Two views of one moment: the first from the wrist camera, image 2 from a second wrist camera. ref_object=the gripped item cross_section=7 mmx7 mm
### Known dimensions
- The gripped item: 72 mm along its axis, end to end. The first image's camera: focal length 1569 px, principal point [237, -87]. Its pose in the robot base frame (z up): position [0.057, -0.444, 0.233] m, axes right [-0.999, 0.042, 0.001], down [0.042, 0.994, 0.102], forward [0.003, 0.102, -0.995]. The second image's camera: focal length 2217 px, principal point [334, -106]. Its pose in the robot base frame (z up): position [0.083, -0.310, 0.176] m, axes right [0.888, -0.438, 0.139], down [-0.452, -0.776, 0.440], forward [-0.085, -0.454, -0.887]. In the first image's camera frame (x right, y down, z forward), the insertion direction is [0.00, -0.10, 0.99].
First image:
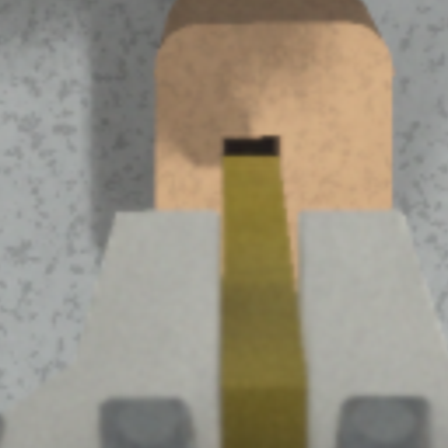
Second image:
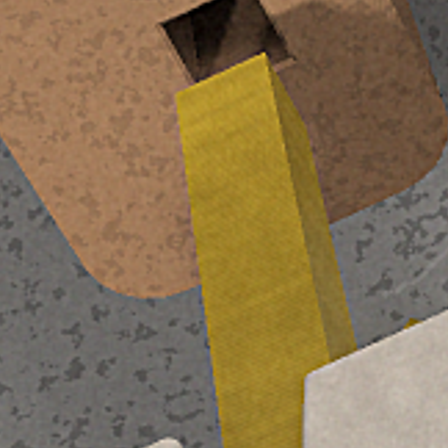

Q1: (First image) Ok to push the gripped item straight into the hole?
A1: Yes. It's lined up and straight, so slide it straight in.

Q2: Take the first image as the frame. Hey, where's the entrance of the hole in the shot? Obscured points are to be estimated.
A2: [251, 164]

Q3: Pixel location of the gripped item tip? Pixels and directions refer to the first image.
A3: [251, 183]

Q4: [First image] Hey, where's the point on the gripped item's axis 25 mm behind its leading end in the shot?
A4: [254, 246]

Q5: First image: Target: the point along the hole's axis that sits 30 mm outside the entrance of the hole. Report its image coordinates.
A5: [254, 234]

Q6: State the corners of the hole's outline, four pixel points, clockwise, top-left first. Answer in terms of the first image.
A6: [222, 137], [279, 136], [279, 191], [223, 191]

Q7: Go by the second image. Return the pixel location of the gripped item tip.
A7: [240, 110]

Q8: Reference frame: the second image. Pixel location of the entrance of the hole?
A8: [226, 43]

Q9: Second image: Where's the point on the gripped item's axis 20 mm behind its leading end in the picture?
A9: [271, 277]

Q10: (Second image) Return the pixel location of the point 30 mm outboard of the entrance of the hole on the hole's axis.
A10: [272, 281]

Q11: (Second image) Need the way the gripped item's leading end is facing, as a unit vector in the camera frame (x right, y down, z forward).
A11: [-0.14, -0.44, 0.89]

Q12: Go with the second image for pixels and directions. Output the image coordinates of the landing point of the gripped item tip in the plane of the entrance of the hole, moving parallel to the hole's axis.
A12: [228, 43]

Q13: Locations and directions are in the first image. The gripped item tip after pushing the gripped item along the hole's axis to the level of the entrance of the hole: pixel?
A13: [250, 163]

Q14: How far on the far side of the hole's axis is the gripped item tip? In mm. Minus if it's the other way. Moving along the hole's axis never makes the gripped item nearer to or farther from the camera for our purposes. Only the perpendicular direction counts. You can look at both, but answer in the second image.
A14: 0
